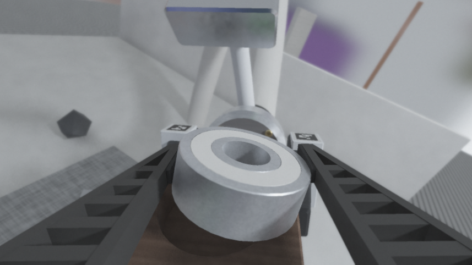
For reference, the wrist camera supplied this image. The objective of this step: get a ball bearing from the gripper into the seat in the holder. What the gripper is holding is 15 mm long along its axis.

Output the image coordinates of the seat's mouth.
(218, 195)
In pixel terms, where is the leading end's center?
(236, 189)
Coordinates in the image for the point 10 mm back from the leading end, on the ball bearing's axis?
(243, 164)
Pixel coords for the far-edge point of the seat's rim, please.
(218, 158)
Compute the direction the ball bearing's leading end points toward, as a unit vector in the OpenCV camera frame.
[-0.24, 0.93, 0.28]
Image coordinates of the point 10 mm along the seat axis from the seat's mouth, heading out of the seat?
(217, 175)
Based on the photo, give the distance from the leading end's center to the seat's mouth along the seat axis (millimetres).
6.7
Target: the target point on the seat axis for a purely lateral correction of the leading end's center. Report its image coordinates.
(217, 182)
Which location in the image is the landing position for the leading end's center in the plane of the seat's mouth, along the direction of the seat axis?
(236, 202)
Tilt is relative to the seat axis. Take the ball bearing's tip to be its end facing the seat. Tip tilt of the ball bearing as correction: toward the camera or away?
As correction, the tip should be tilted 10° away from the camera.
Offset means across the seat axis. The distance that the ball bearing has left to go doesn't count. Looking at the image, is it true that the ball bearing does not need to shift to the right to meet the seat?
Yes
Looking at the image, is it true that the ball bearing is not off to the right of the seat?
No
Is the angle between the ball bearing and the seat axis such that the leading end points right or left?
Left
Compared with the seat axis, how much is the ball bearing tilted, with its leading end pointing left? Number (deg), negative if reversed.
+14
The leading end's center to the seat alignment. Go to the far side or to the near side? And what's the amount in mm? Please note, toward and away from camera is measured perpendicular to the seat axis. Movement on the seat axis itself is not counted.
4.0 mm to the far side
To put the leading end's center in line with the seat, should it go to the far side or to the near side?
Far side
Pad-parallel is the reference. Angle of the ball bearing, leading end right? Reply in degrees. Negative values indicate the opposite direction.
-13
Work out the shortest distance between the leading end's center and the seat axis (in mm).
7.8
